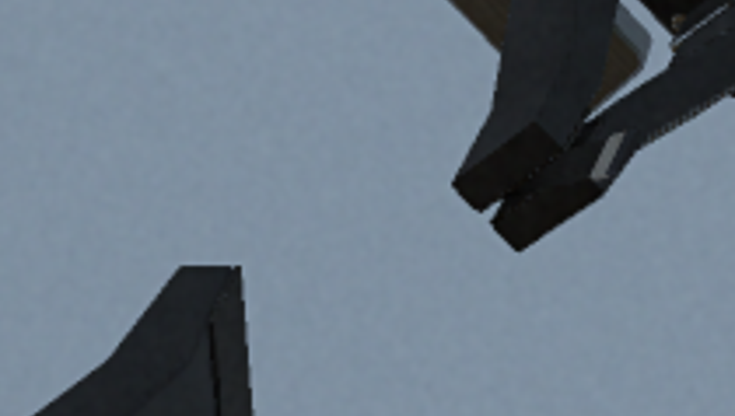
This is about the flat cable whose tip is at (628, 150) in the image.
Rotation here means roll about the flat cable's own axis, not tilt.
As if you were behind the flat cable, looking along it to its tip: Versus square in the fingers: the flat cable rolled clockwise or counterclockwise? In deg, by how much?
15 deg clockwise

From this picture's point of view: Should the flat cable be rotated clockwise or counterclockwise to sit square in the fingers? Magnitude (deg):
15 deg clockwise

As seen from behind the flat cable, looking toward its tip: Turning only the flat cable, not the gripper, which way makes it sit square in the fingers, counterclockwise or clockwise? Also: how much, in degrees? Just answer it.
15 deg counterclockwise

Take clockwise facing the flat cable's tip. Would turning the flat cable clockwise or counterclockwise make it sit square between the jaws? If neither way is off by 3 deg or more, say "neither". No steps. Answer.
clockwise
